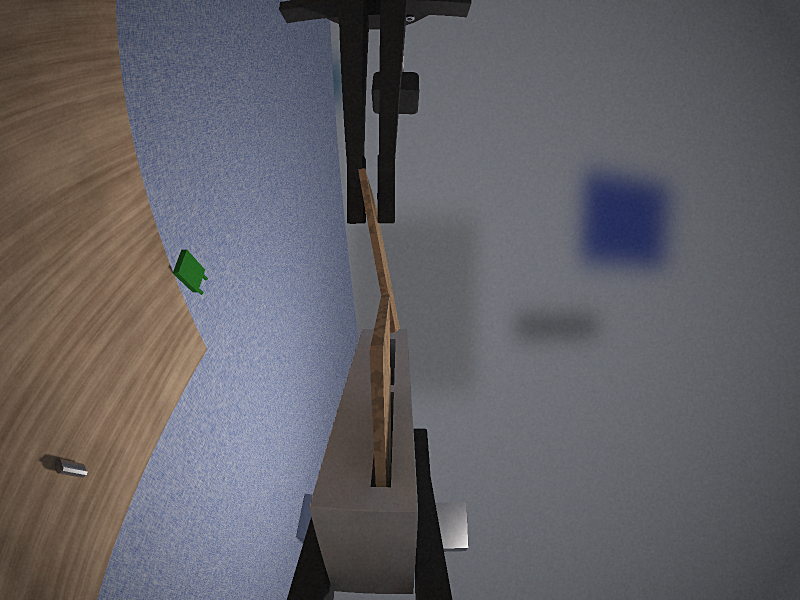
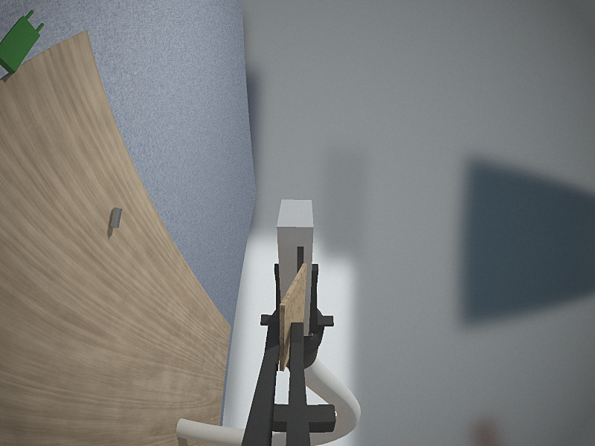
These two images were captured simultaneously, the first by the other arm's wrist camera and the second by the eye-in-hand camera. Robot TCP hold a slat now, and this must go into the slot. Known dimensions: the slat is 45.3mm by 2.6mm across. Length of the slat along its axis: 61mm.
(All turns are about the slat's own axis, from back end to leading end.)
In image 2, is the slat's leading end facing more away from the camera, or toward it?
away
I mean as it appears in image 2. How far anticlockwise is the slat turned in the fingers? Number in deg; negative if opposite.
-1.8
